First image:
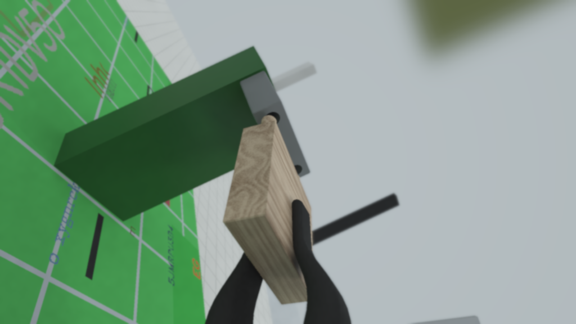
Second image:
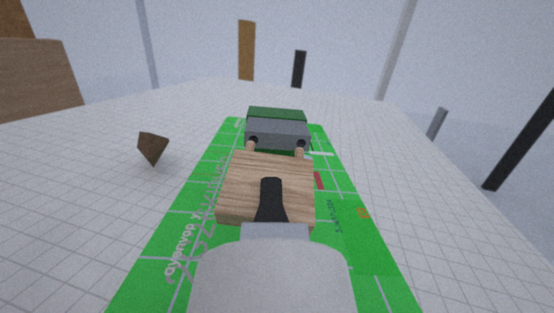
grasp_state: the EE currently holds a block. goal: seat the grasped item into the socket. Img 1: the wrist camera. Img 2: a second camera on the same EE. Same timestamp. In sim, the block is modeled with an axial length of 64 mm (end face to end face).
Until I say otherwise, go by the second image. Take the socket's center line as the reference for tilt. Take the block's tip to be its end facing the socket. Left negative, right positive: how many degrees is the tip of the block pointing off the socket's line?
8°
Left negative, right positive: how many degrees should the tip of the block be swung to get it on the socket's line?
-8°
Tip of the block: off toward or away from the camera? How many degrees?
Toward, 16°
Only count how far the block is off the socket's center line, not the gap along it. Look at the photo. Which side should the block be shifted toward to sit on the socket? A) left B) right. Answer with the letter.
B
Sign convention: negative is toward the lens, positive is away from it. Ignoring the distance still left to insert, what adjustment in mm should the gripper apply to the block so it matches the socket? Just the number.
-1.9
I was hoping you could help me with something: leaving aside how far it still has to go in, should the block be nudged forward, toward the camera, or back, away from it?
forward
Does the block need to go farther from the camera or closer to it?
Closer to the camera, by 1.9 mm.
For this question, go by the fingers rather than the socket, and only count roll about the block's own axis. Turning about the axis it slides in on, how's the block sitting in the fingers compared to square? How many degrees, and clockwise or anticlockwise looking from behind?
3 degrees clockwise
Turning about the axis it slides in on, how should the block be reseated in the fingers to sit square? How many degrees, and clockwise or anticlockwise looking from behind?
3 degrees anticlockwise
